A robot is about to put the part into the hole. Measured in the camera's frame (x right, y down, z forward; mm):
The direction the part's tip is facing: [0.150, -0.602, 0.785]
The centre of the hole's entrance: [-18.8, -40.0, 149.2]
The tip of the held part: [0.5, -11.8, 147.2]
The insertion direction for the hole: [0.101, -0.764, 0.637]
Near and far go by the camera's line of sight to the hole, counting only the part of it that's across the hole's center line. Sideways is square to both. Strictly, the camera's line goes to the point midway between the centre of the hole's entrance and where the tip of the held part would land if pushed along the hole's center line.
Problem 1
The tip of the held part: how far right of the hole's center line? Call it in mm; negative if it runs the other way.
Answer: 24.5
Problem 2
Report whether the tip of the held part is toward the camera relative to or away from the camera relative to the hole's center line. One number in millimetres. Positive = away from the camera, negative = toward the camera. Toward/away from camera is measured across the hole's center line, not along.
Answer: 11.7
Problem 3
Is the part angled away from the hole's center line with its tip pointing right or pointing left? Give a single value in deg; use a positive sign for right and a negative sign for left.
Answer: 6
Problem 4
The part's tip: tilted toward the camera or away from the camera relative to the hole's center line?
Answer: Away
